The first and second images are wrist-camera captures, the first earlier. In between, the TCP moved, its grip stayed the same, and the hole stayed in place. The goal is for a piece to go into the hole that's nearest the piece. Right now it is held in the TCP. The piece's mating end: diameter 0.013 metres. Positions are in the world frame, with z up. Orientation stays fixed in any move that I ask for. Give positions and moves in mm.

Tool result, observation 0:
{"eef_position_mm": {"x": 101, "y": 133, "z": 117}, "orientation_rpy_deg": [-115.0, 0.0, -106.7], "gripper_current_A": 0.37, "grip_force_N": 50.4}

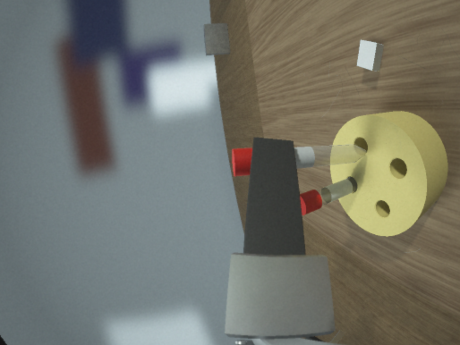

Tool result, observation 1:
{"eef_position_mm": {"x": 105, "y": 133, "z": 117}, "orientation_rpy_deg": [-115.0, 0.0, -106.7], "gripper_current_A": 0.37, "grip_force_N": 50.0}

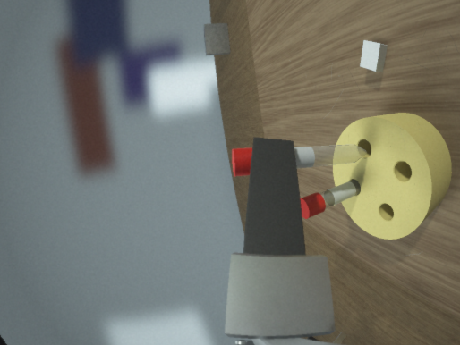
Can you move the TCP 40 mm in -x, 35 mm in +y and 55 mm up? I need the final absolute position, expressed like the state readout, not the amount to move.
{"x": 65, "y": 168, "z": 172}

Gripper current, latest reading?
0.37 A

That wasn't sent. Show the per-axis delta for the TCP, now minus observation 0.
{"x": 4, "y": 0, "z": 0}
